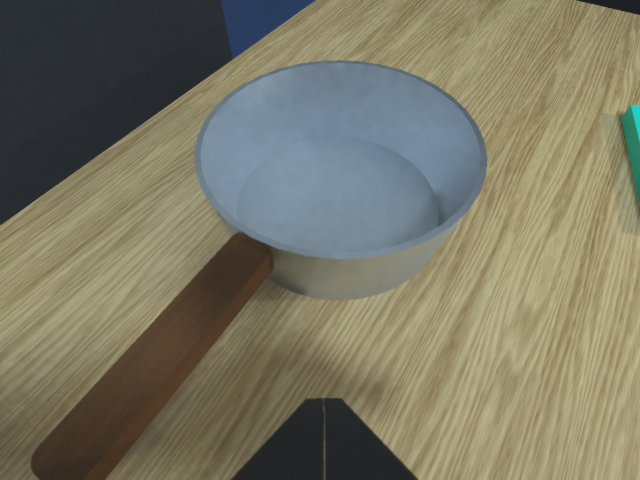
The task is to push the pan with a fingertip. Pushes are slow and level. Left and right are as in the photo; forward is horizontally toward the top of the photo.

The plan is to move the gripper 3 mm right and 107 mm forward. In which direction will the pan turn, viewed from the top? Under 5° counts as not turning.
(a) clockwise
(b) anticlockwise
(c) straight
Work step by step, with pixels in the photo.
The push goes from (323, 408) to (328, 199).
In the photo, it goes mostly up.
The center of mass is at (332, 191). Projected to the push's height, it's at (333, 160).
The push's line passes through the center of mass.
Pushing up, through the center of mass, slides it with almost no turn.
Answer: c
